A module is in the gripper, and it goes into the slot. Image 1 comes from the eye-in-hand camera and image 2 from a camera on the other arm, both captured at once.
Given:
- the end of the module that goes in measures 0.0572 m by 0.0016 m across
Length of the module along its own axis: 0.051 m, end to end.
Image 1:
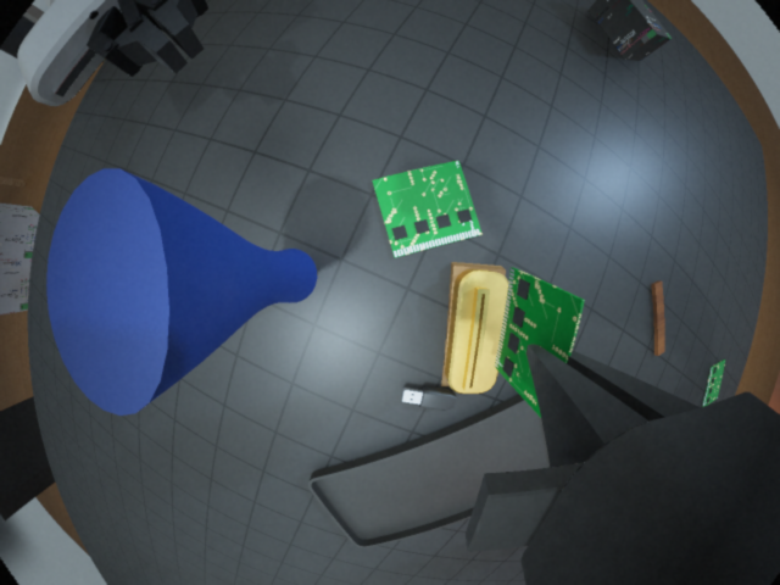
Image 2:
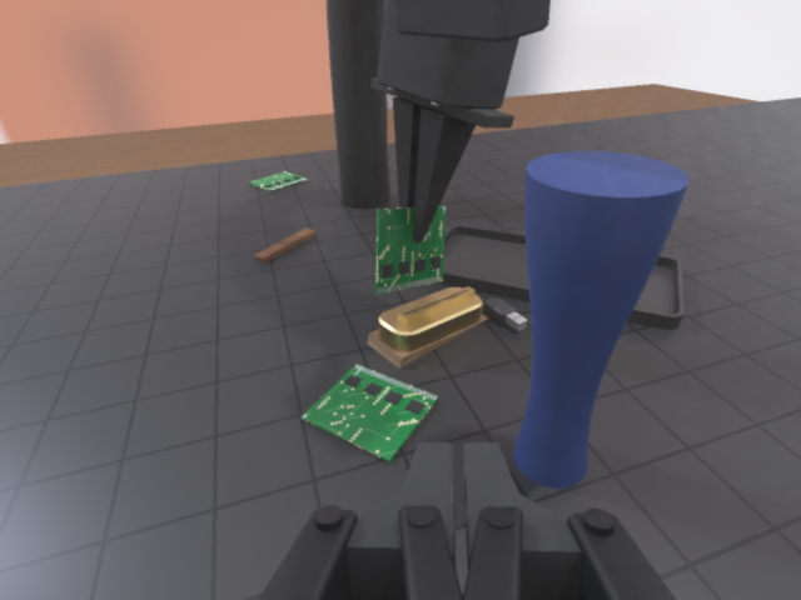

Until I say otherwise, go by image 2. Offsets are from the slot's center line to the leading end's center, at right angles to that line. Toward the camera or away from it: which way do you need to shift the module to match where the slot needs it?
Away

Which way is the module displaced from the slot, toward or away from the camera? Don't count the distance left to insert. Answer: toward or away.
toward

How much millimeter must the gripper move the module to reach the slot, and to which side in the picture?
18.7 mm to the right

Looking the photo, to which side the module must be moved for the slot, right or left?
Right

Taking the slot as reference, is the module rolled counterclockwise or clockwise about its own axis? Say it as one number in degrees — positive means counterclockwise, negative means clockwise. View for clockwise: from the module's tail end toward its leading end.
+3

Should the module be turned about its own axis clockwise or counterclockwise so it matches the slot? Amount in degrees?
clockwise, 3°

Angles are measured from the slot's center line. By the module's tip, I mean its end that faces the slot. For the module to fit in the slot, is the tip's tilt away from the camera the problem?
No

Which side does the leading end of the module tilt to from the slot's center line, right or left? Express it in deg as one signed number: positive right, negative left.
+1
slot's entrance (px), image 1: (477, 343)
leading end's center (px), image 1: (503, 320)
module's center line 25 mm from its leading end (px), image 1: (530, 340)
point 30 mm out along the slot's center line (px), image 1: (495, 363)
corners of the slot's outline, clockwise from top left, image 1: (482, 294), (485, 294), (472, 387), (469, 387)
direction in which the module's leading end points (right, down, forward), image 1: [-0.20, -0.33, 0.92]
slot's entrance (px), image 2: (439, 301)
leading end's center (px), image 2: (411, 287)
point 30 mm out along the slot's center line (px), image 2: (442, 259)
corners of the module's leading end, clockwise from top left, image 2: (376, 294), (439, 281), (441, 281), (378, 294)
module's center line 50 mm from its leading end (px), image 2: (413, 208)
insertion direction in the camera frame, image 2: [-0.04, 0.88, 0.47]
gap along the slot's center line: 11.6 mm
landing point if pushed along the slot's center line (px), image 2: (410, 303)
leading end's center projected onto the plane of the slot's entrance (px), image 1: (496, 314)

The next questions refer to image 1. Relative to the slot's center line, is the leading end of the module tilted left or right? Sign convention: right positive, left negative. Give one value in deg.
-10

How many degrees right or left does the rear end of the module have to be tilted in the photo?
10° left.

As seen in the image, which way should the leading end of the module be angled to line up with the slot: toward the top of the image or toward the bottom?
bottom

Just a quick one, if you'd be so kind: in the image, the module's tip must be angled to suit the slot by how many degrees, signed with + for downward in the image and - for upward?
+8°
